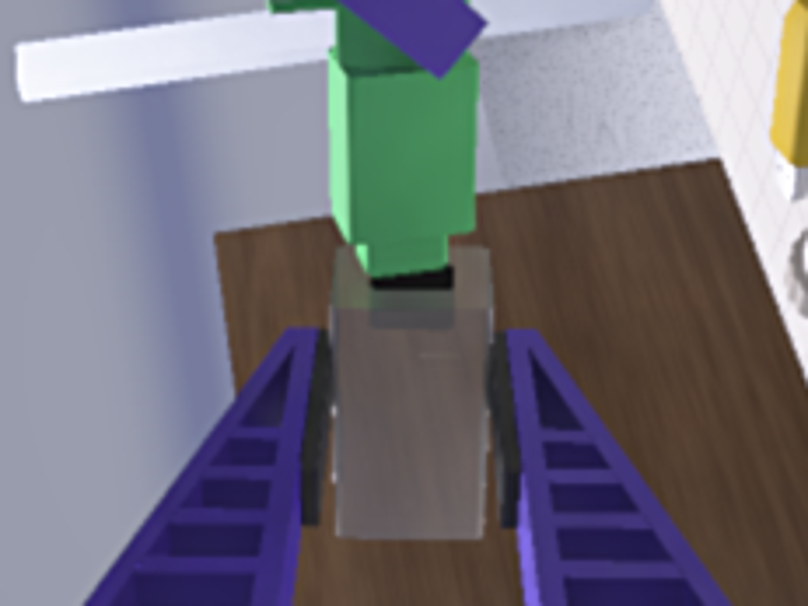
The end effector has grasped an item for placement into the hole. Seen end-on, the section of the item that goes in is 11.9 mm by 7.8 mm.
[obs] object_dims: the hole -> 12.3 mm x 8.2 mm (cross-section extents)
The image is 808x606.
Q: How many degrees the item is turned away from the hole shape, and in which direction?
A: 16° counterclockwise

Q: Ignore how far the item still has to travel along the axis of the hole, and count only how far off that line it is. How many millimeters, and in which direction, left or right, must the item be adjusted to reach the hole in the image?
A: 1.6 mm, right

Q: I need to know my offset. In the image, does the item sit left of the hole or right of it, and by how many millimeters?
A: Left of it, 1.6 mm
